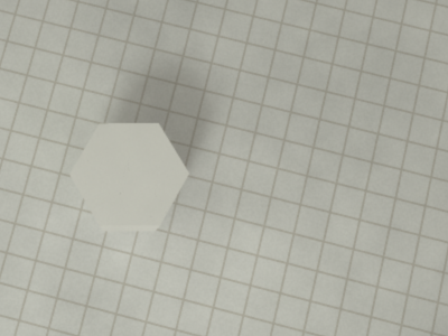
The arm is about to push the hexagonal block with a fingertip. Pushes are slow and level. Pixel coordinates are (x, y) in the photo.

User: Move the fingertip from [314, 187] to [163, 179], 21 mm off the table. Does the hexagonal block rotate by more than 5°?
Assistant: No

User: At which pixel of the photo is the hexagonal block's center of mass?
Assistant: [129, 180]

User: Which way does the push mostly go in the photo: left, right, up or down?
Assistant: left
